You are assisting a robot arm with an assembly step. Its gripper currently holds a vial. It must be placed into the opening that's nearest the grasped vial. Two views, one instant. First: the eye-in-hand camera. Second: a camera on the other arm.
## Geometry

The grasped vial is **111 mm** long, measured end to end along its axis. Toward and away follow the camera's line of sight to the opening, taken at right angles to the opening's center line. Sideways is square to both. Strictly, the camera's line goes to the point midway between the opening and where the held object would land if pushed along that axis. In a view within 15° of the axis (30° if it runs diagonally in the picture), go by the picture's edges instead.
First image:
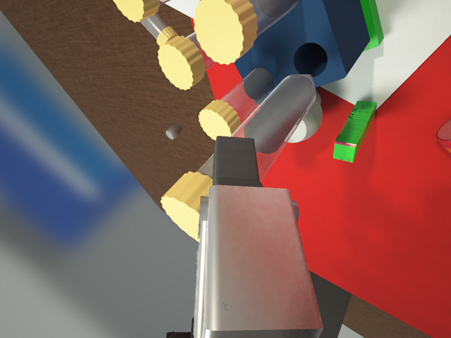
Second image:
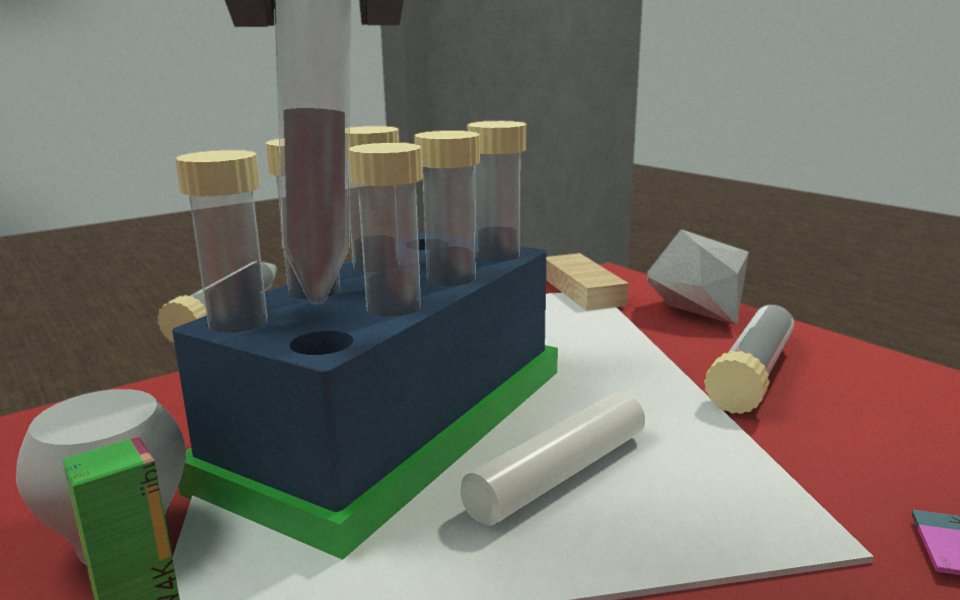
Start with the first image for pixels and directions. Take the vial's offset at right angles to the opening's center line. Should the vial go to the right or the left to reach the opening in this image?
The left

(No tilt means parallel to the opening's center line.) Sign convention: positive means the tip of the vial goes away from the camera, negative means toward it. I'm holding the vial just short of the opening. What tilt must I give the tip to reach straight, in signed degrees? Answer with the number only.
-4.4

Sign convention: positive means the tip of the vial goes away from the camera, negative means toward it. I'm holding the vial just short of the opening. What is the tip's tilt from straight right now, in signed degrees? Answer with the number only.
4.4

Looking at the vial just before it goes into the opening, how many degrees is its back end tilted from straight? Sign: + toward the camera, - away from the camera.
+4.4°
